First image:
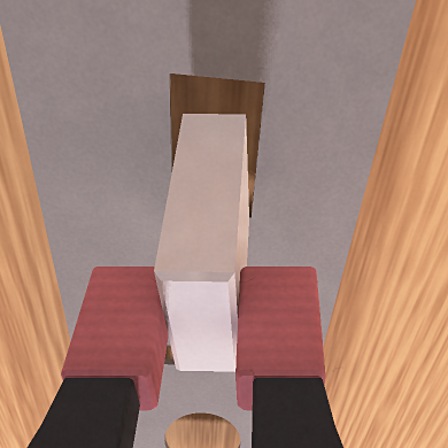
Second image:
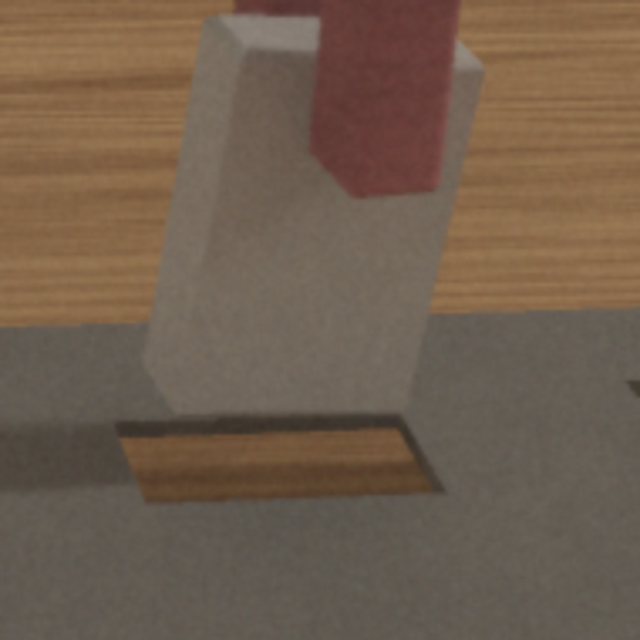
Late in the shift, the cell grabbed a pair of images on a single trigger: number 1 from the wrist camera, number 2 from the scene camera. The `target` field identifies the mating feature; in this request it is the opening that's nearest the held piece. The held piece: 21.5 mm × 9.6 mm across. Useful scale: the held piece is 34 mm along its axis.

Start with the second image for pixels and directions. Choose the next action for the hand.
Swing the held piece's back end 5° left, pivoting on its tip. Roll it 6° clockwise, as seen from its back end. Then slide it straight in.
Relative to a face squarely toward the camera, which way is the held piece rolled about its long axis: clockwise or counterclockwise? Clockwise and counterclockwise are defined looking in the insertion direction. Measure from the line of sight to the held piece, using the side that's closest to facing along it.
Counterclockwise
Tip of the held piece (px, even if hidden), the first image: [219, 167]
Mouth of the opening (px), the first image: [214, 152]
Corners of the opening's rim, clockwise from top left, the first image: [169, 73], [265, 82], [251, 217], [172, 211]
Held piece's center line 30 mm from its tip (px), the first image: [204, 307]
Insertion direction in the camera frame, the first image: [0.00, -0.73, 0.68]
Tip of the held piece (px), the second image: [270, 395]
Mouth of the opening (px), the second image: [276, 456]
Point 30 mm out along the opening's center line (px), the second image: [310, 145]
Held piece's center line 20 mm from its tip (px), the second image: [313, 189]
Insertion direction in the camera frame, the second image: [-0.02, 0.87, 0.50]
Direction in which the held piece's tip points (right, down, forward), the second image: [-0.10, 0.86, 0.50]
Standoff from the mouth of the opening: 5.7 mm
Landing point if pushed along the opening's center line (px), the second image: [264, 450]
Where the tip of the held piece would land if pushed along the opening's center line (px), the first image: [221, 149]
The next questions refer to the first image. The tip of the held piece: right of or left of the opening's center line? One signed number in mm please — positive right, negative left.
1.1
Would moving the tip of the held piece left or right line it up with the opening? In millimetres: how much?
Left, 1.1 mm
